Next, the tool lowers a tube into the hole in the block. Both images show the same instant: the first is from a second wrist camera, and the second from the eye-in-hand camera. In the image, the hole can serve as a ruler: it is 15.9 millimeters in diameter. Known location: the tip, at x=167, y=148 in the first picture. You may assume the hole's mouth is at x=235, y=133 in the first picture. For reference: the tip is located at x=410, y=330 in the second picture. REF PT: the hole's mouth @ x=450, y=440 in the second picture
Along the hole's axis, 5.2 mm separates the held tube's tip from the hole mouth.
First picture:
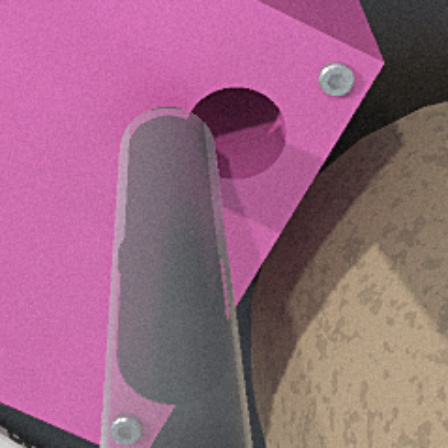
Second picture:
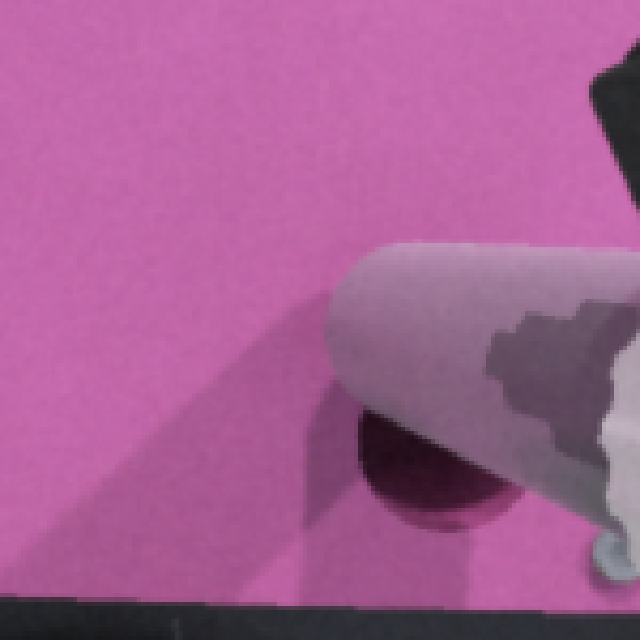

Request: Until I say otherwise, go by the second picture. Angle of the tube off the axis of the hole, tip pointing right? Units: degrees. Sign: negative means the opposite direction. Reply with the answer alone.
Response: -4

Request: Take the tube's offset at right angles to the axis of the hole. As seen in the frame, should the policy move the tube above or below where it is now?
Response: Below

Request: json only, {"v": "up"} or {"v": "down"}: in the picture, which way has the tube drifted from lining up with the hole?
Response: {"v": "up"}

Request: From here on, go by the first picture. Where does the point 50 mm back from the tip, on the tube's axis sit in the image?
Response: x=173, y=350

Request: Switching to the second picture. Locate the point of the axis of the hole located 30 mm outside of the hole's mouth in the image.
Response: x=517, y=491

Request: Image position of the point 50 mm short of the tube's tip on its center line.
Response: x=592, y=378

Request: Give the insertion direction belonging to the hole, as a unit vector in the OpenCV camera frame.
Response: [-0.12, -0.11, 0.99]

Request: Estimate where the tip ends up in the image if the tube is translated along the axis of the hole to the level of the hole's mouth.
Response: x=402, y=326

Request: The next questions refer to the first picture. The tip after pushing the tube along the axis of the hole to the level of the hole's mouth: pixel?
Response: x=167, y=132

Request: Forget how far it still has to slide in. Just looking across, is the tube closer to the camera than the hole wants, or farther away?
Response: closer

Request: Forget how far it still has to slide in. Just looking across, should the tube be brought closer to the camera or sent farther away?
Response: farther away
